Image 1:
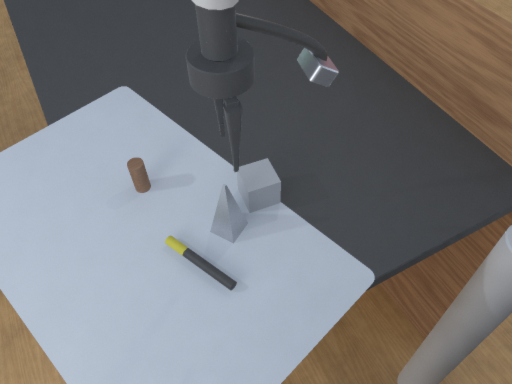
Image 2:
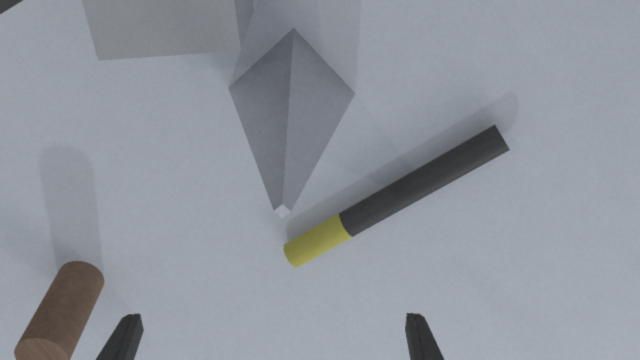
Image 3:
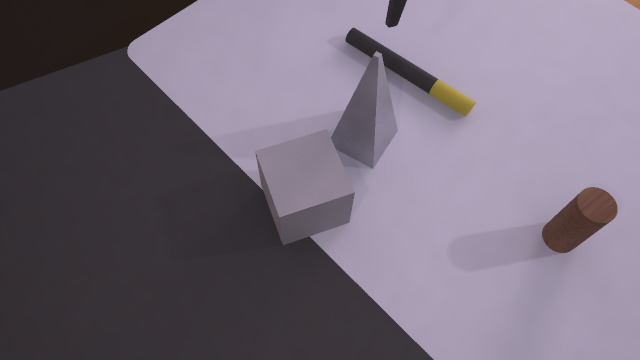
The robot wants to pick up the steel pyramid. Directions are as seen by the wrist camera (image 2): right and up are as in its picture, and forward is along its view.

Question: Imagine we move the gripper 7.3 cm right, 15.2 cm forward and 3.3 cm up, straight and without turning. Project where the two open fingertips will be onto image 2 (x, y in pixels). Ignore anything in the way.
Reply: [374, 186] and [505, 186]

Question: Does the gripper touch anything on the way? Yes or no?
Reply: No
